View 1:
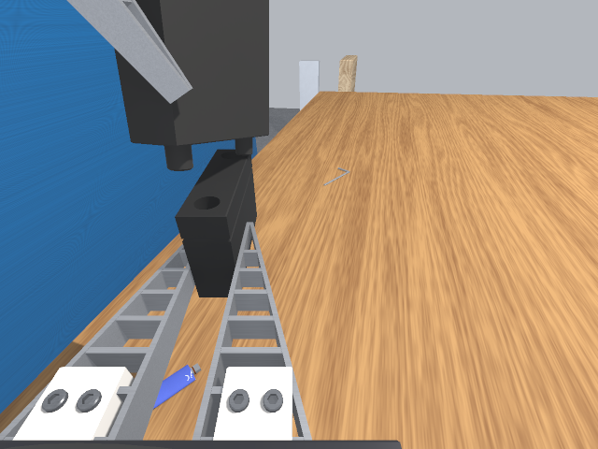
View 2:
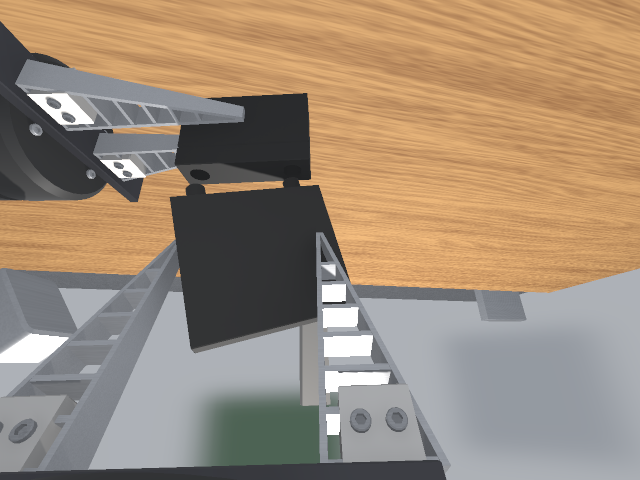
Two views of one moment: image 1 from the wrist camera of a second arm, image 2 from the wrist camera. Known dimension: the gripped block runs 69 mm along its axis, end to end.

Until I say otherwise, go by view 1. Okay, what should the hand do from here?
Swing the gripped block's tail end 6 deg left and 13 deg closer to the camera, pivoting on its leading end. Twist it 18 deg counterclockwise, as seen from its tail end. Then push it straight in.

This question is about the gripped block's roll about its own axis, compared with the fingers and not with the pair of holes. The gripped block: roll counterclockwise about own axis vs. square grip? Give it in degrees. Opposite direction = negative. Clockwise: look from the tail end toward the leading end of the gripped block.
-19
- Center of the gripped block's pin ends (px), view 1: (218, 160)
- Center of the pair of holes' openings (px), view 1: (220, 175)
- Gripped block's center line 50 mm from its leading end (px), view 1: (207, 6)
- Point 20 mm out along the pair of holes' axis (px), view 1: (212, 125)
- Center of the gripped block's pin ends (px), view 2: (245, 184)
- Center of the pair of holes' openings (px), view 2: (246, 172)
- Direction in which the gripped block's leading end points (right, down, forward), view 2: [-0.27, -0.91, 0.32]
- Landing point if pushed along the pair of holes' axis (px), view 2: (246, 172)
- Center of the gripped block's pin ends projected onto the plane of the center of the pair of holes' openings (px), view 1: (220, 175)
